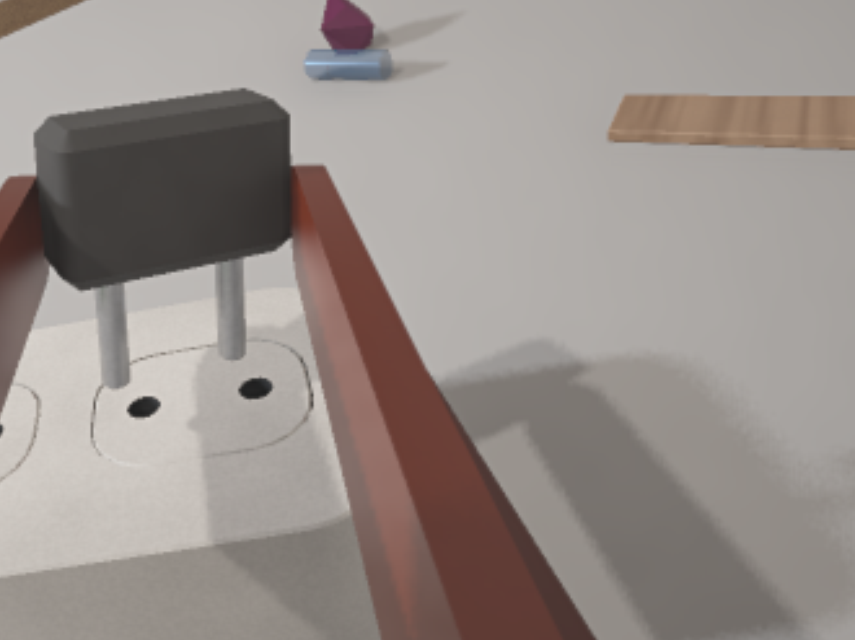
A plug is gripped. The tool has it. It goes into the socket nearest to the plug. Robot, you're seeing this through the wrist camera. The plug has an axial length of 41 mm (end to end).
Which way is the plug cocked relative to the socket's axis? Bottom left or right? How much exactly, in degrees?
10° left

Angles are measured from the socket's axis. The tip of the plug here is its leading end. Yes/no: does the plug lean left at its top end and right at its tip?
no

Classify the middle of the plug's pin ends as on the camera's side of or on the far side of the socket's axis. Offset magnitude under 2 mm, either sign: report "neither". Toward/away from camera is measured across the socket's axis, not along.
Camera's side

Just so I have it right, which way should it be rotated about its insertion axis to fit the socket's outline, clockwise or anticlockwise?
Clockwise

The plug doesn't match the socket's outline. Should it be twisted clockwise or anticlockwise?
clockwise

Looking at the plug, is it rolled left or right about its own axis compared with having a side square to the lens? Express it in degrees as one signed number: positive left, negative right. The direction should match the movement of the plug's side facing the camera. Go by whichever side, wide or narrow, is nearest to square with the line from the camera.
-21

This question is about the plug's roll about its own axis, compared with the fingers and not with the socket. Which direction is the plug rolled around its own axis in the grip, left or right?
Right

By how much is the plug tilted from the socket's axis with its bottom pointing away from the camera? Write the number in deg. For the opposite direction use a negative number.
-5

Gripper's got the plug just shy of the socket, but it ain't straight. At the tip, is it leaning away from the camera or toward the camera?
Toward

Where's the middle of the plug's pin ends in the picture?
[175, 369]

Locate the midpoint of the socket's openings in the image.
[199, 397]

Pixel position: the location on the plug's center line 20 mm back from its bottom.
[169, 246]

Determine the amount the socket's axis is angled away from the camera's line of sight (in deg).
53

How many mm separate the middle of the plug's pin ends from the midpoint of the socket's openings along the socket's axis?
14 mm

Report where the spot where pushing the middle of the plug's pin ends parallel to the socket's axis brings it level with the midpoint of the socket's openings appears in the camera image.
[193, 441]
